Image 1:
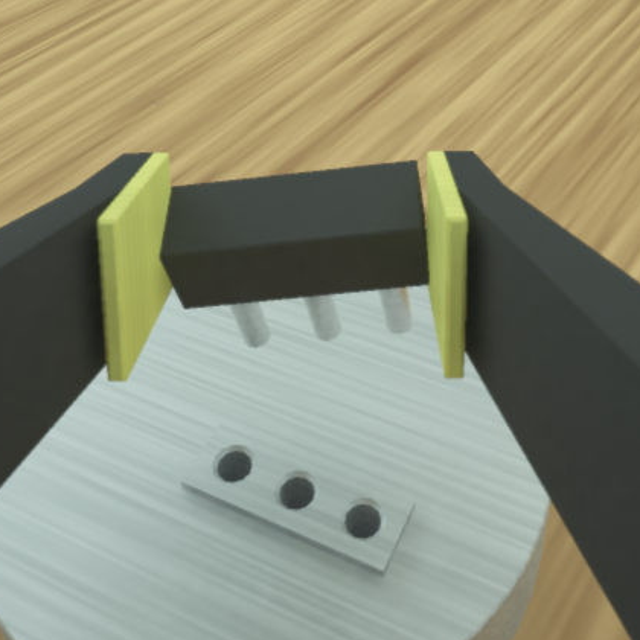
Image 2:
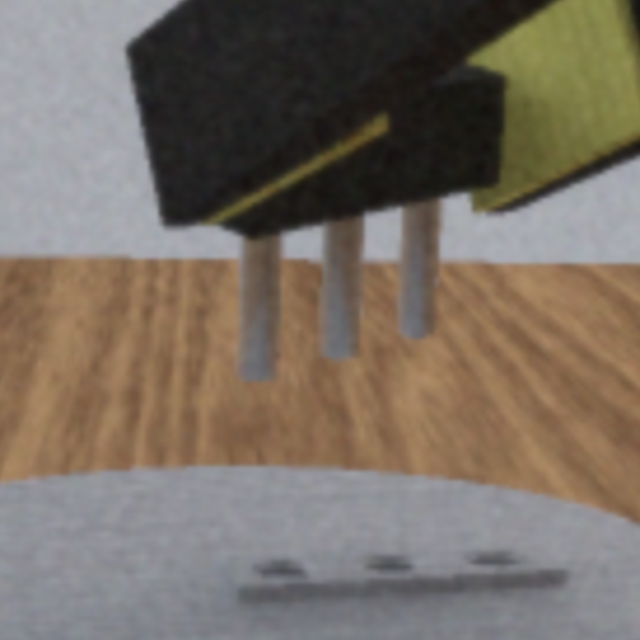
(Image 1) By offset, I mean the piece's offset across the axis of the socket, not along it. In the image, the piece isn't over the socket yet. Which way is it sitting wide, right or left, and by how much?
Right, 7 mm

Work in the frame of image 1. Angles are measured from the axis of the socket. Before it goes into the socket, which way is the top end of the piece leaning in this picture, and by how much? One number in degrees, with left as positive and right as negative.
8°

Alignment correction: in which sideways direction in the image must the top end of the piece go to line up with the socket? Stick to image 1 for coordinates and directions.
Right

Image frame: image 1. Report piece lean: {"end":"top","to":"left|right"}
{"end":"top","to":"left"}

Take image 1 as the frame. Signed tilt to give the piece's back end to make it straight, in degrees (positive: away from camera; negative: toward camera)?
+9°

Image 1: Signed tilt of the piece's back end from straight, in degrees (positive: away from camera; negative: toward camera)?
-9°

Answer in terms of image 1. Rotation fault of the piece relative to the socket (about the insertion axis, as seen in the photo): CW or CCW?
CCW

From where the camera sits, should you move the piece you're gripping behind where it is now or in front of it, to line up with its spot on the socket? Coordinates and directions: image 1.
In front

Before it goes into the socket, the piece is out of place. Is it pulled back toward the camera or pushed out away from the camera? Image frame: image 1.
Pushed out

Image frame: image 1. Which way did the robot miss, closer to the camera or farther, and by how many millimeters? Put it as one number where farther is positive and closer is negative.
+16 mm
